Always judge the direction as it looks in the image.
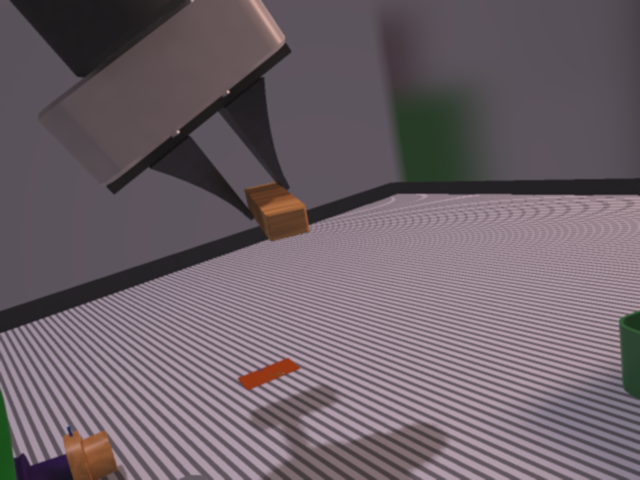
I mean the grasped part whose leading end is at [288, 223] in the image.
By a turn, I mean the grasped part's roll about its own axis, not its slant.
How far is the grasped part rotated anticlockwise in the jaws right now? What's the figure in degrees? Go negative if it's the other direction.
-27
